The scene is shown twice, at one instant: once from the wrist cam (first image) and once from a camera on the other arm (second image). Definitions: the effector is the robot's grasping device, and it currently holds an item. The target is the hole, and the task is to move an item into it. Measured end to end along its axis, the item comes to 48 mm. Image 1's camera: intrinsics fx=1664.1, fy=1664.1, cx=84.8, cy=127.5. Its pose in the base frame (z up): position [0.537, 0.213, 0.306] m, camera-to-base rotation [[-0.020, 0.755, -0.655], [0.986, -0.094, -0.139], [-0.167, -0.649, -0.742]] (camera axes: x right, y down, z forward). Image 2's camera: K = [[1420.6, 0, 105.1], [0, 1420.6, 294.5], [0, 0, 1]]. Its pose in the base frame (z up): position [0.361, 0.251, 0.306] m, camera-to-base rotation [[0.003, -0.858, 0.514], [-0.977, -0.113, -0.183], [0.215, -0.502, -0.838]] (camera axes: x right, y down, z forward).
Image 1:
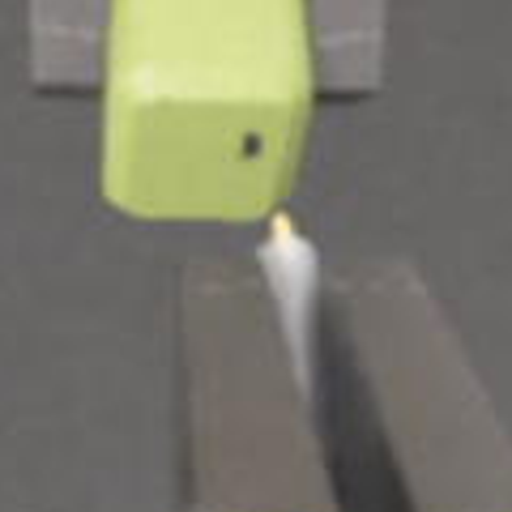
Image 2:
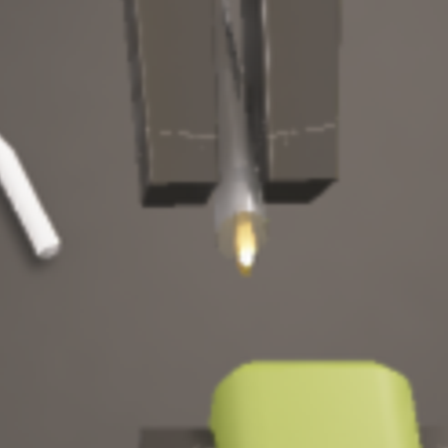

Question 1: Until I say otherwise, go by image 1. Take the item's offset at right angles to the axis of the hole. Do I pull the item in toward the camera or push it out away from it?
Push it out away from the camera, 6.0 mm.

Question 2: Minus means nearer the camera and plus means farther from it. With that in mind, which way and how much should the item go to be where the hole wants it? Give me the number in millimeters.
+6.0 mm

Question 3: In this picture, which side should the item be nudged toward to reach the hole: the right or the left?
It should be nudged toward the left.

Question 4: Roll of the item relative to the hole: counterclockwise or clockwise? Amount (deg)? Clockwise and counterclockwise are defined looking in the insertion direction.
Can't tell exactly from this view: probably between 24 degrees clockwise and 11 degrees counterclockwise. A closer look or another angle would help.
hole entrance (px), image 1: (252,146)
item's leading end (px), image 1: (278,220)
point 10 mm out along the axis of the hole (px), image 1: (257,230)
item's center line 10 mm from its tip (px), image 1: (288,314)
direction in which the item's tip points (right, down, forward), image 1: [-0.02, -0.81, 0.59]
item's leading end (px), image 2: (246,269)
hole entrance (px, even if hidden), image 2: (260,401)
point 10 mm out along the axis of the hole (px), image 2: (252,324)
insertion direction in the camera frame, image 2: [0.02, 0.81, -0.59]
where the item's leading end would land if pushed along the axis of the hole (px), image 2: (255,369)
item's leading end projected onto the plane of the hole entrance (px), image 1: (270,109)
